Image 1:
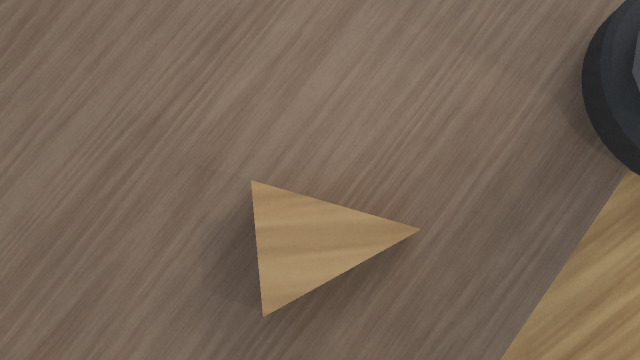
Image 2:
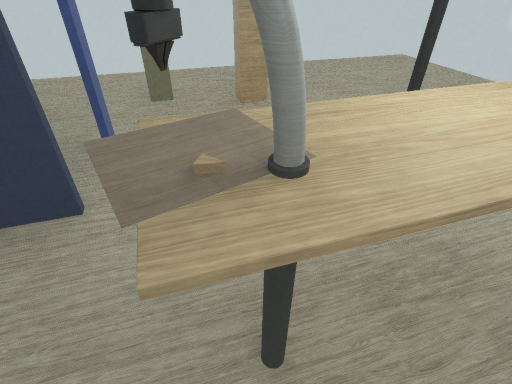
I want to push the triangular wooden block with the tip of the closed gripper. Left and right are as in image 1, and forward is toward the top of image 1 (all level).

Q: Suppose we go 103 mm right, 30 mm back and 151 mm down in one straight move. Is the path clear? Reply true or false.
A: true
